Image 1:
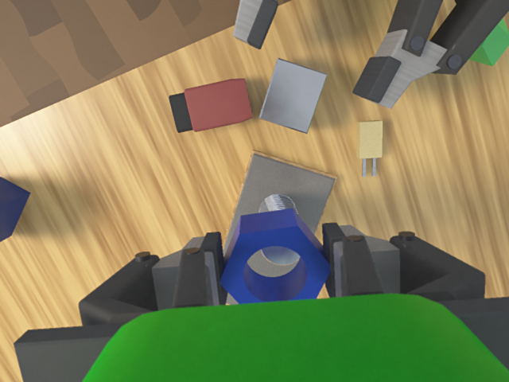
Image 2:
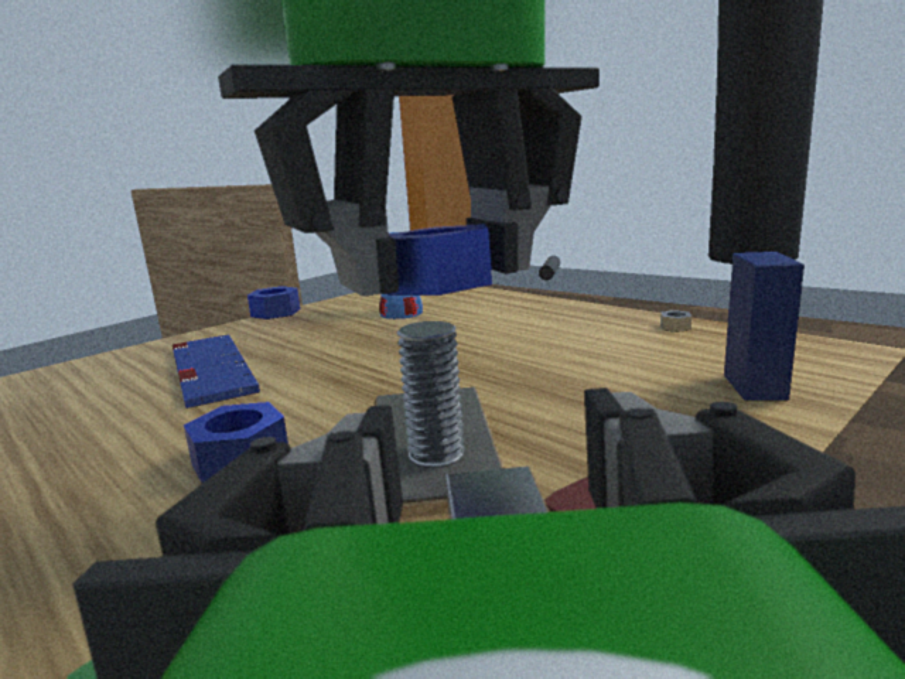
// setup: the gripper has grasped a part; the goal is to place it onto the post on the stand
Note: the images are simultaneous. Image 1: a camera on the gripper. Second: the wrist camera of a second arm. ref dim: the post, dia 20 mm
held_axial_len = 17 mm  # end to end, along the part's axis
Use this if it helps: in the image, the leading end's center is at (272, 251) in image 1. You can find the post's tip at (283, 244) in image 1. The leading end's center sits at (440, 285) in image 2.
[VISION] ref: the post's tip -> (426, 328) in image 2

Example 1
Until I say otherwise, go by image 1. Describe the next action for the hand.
Swing the part's back end 3° nearer to the camera, pivoting on its leading end. Shift the part 4 mm to the right and 3 mm further from the camera. Then guide it straight on.
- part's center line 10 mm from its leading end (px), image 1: (274, 264)
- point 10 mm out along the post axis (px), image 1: (284, 254)
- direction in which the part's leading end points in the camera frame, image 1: [0.01, -0.29, 0.96]
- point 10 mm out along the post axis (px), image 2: (424, 298)
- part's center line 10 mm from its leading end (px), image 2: (436, 253)
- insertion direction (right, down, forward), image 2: [0.06, 0.95, 0.30]
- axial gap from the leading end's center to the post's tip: 14 mm
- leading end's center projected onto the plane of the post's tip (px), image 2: (442, 327)
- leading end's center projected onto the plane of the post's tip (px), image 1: (271, 238)
